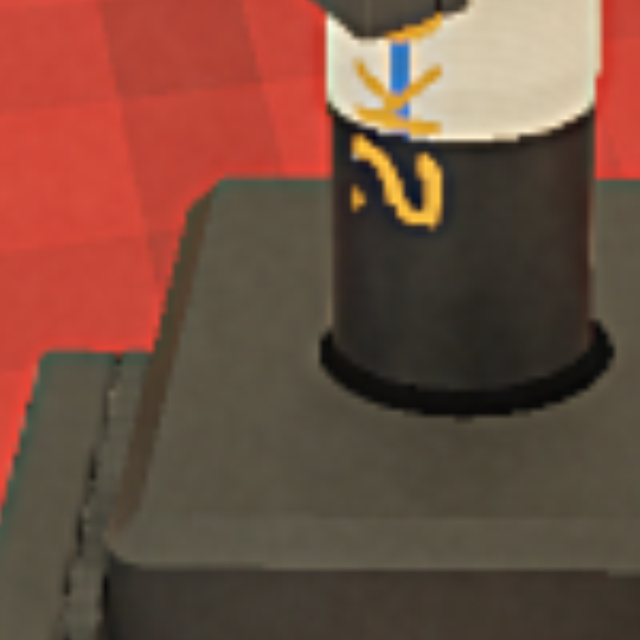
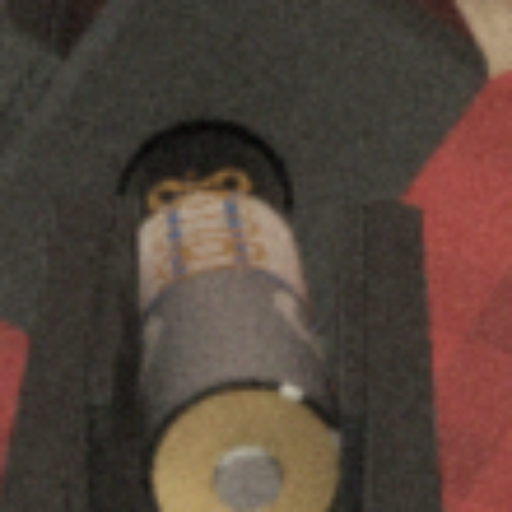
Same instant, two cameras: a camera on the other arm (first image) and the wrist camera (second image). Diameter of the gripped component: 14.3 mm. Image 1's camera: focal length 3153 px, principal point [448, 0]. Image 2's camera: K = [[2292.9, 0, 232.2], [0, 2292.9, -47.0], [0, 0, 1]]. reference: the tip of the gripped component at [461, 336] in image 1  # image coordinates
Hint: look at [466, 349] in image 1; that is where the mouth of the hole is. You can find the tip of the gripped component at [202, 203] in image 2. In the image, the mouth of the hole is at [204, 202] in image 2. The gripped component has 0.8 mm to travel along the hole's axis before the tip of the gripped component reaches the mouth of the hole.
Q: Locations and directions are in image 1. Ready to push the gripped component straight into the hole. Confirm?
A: Yes. It's lined up and straight, so push it straight in.
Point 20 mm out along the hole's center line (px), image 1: [465, 6]
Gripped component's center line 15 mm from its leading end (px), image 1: [461, 81]
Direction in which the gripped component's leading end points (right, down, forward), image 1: [0.00, 0.94, 0.34]
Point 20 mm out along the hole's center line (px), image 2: [218, 292]
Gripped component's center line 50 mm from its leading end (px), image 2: [246, 474]
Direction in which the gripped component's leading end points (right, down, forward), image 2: [-0.07, -0.27, 0.96]
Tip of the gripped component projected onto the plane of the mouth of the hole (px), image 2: [202, 200]
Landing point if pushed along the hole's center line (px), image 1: [461, 348]
